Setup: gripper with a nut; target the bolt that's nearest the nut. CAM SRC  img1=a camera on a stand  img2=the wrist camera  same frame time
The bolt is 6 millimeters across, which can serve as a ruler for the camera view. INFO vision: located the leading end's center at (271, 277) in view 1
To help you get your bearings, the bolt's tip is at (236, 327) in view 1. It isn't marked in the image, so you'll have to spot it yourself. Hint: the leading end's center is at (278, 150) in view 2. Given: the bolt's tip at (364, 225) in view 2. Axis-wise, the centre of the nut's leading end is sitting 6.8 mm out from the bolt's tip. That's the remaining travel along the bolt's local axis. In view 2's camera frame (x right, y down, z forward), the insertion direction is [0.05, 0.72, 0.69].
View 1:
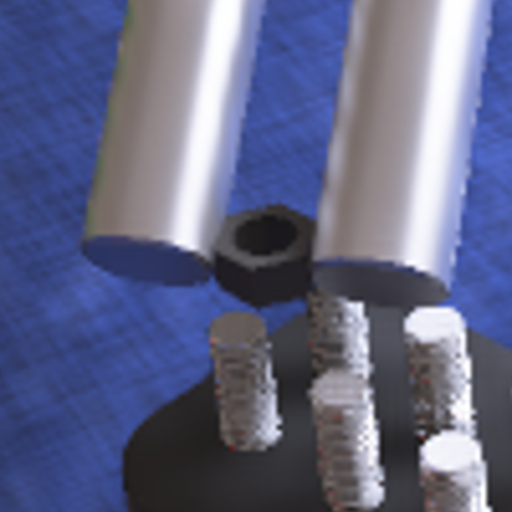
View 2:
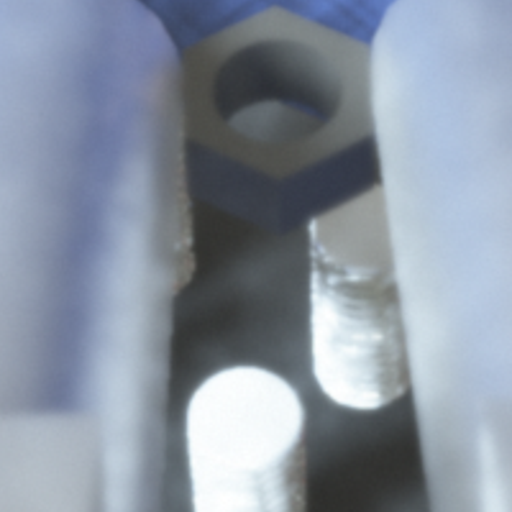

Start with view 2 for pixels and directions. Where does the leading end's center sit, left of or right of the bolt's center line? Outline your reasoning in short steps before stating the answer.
Leading end at (278, 150), bolt at (364, 225)
Gap along the axis ≈ 6.8 mm
Pushed straight on, it lands at (281, 227)
Its miss has a component of 82.9 px left
Scale that way ≈ 18.55 px/mm
Offset = 82.9 / 18.55 = 4.5 mm
=> Left
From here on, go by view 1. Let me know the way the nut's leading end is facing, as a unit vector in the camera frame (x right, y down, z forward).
[0.17, 0.90, 0.41]
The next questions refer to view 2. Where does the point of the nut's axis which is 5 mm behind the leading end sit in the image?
(277, 91)
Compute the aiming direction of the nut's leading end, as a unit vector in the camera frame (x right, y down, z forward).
[0.03, 0.71, 0.70]
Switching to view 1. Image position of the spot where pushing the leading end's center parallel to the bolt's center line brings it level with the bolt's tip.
(279, 332)
